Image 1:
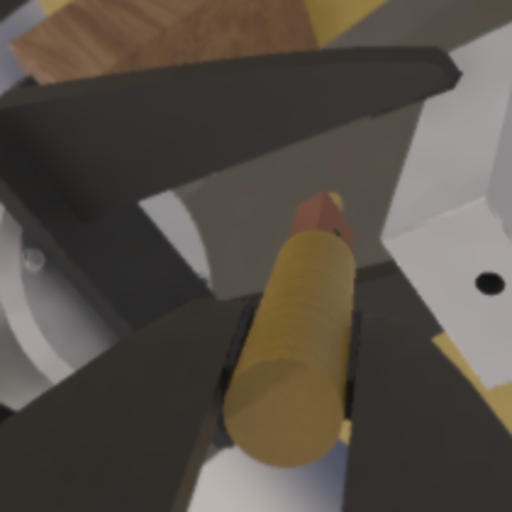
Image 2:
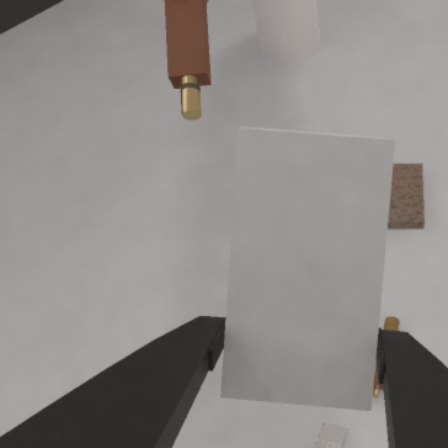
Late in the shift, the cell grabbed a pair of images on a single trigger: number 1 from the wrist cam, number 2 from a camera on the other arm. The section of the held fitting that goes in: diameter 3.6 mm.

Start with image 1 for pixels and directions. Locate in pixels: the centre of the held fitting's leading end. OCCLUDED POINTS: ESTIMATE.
(329, 204)

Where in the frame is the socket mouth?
(490, 283)

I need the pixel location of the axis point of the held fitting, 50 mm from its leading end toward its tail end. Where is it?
(297, 350)

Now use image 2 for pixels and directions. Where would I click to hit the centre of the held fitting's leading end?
(191, 115)

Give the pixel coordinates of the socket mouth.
(308, 139)

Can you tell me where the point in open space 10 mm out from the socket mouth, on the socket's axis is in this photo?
(312, 89)

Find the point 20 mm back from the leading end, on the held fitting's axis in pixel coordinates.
(186, 20)

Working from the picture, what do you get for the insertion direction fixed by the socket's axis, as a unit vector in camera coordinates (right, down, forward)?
[-0.08, 0.99, 0.09]

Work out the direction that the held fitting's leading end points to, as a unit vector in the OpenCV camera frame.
[0.10, 0.97, -0.22]

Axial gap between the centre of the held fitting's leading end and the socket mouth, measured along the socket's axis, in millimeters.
0.7 mm

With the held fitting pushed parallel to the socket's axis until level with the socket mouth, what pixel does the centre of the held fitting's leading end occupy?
(191, 119)

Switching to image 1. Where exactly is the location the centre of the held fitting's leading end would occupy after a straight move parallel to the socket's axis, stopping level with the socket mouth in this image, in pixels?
(330, 201)

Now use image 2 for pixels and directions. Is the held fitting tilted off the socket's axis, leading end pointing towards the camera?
Yes

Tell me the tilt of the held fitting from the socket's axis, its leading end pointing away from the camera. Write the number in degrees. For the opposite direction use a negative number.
-19

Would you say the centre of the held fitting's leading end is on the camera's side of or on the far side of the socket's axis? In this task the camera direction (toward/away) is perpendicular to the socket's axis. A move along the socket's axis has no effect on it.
Camera's side

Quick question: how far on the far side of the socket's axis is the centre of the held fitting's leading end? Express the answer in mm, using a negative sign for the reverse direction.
-9.0

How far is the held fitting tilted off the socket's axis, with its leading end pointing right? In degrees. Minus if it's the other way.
7

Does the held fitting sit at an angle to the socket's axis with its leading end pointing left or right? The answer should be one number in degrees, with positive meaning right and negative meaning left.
7
